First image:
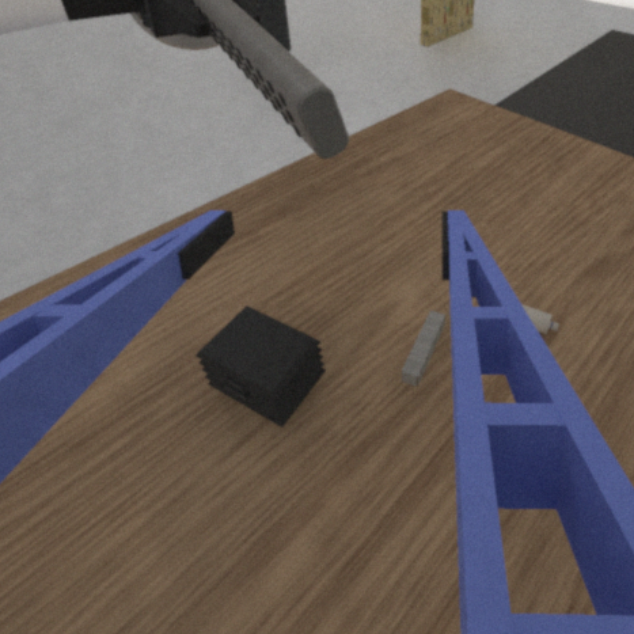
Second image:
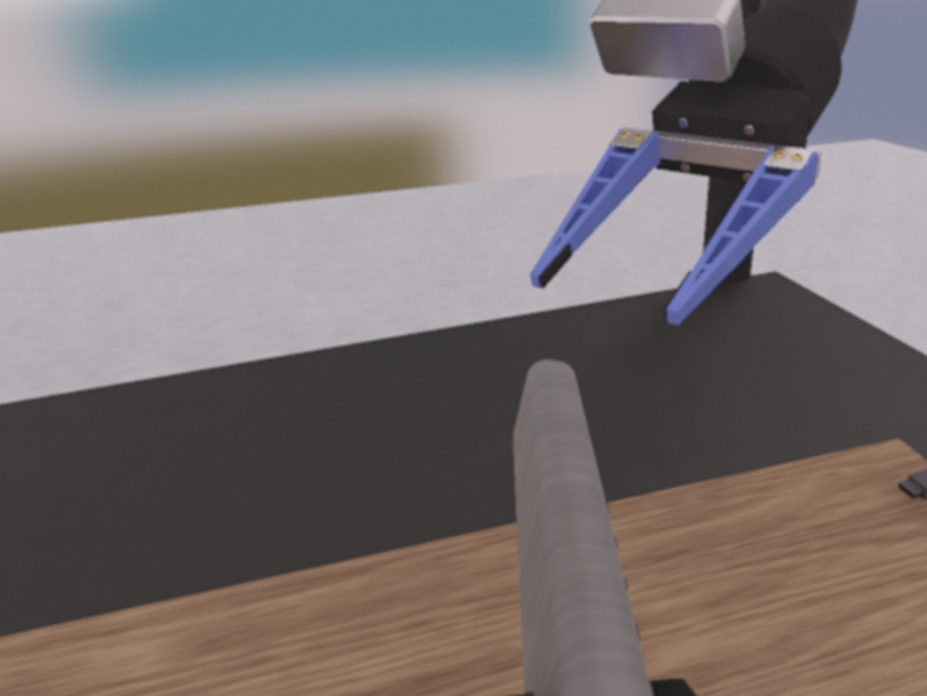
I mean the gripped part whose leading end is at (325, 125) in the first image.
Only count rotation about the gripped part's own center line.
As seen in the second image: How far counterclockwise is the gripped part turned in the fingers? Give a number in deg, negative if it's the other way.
-16
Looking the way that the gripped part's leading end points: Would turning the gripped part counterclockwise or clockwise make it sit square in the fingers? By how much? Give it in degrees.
Counterclockwise, 16 degrees
